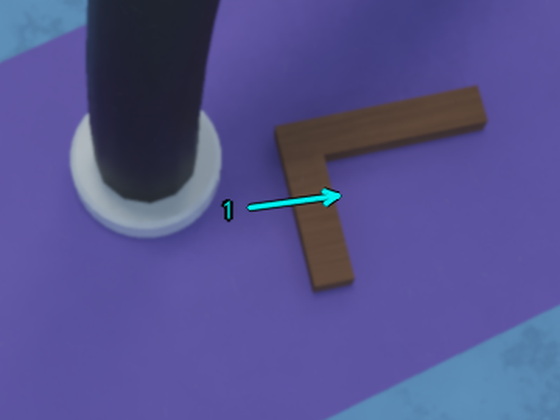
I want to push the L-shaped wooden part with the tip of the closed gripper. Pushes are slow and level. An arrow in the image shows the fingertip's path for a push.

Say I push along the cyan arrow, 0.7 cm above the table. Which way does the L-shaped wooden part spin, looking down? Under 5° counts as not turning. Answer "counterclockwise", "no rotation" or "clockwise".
counterclockwise

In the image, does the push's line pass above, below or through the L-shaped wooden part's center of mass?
Below it

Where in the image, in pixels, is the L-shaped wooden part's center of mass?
(356, 164)

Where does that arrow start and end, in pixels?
From (249, 207) to (337, 195)
